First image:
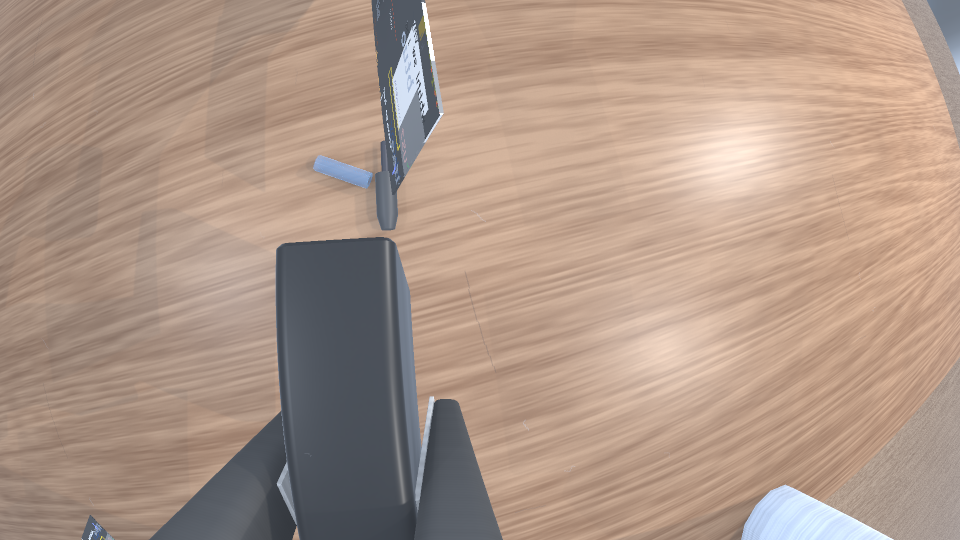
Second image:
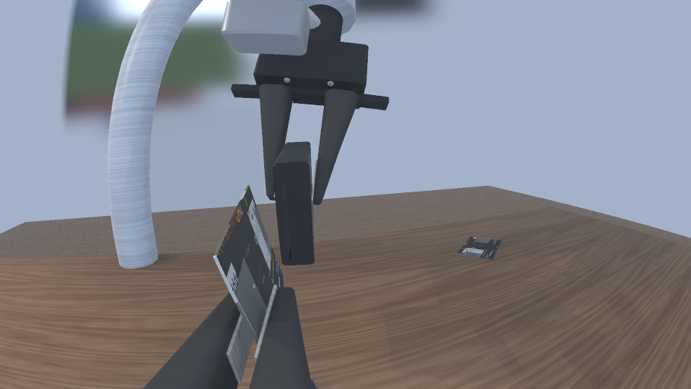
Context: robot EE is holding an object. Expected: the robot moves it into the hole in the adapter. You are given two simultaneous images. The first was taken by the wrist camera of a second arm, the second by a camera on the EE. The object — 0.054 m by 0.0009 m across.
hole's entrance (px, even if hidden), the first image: [381, 273]
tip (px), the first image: [411, 163]
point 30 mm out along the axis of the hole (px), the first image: [379, 162]
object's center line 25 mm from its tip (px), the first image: [400, 80]
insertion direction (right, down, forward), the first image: [0.08, 0.98, -0.17]
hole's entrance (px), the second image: [286, 220]
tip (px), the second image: [265, 233]
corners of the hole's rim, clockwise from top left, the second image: [281, 176], [284, 176], [291, 258], [288, 259]
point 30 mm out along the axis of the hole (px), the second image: [281, 242]
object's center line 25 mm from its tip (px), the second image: [263, 252]
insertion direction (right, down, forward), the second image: [-0.10, -0.31, 0.95]
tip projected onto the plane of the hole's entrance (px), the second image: [271, 214]
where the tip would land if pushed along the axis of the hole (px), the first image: [415, 268]

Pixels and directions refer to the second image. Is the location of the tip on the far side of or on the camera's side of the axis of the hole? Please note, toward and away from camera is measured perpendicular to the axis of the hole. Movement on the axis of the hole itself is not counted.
camera's side

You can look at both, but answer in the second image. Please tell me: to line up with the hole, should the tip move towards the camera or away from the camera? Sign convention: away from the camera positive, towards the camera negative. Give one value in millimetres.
1.4

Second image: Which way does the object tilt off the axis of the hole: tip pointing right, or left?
left

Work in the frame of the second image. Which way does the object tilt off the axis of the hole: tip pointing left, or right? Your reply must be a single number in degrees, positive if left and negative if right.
4

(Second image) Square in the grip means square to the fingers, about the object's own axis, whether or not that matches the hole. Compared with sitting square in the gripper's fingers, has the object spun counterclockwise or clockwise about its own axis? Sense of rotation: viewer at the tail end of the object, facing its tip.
counterclockwise

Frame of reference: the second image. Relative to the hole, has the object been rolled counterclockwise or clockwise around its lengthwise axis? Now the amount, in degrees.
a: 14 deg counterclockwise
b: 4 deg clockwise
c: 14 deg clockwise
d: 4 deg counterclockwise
a

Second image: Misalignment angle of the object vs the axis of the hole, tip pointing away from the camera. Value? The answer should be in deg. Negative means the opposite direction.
6

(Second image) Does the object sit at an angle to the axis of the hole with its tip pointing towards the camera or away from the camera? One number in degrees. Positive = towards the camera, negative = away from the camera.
-6

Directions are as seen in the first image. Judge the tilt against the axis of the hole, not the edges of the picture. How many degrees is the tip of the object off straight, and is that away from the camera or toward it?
4°, away from the camera
